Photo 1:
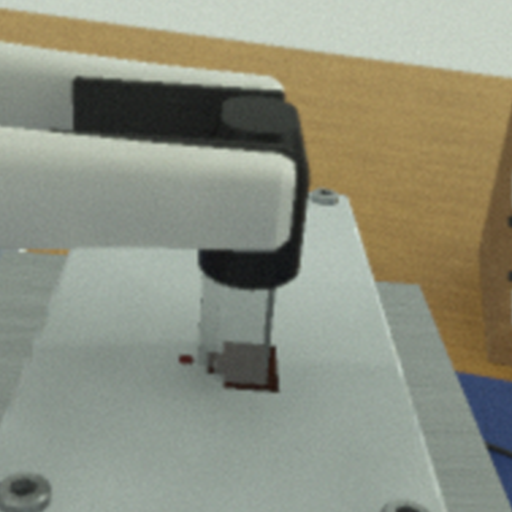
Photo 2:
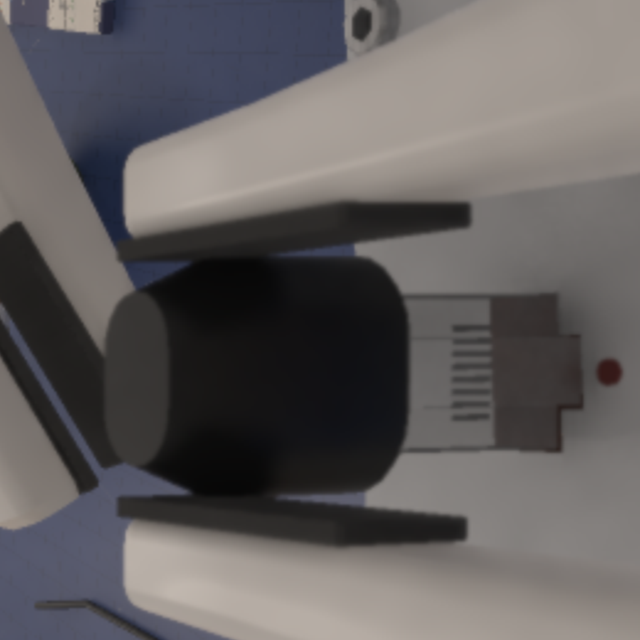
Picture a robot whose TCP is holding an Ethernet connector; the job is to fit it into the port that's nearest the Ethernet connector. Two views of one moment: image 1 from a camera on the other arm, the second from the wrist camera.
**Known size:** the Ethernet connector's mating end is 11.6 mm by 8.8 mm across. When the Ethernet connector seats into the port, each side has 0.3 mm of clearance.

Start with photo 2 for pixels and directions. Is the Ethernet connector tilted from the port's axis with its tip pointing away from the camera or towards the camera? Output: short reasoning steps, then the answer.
If it were straight, the Ethernet connector would be seen about 50° from end-on
It's seen about 48° from end-on
Its back end leans 50 - 48 = 2° towards the camera, so its tip points away from the camera
So: Away

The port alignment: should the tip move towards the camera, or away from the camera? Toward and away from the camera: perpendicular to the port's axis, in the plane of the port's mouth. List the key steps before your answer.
Photo 2: tip at [527, 371], port at [524, 373]
Photo 1: tip at [239, 358], port at [250, 365]
Let g be the gap along the axis, d the offset away from photo 2's camera, and s the offset downward in photo 2
s ≈ -0.1 mm
In photo 2 it looks -0.2 mm out along the axis: 0.77 g + 0.64 d = -0.2
In photo 1 it looks -1.6 mm across the axis (right is positive): 0.99 d - 0.13 s = -1.6
Solving: g = 1.1 mm, d = -1.6 mm
So: Away

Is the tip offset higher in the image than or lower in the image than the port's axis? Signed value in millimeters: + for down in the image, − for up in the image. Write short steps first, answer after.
Tip at [527, 371], port at [524, 373]
Gap along the axis ≈ 1.1 mm
Pushed straight in, it lands at [539, 370]
Its miss has a component of 1.4 px up in the image
Scale that way ≈ 12.91 px/mm
Offset = 1.4 / 12.91 = 0.1 mm
So: -0.1
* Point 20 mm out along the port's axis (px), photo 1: [267, 226]
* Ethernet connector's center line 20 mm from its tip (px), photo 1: [251, 220]
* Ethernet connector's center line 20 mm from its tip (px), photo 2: [298, 376]
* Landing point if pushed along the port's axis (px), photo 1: [238, 365]
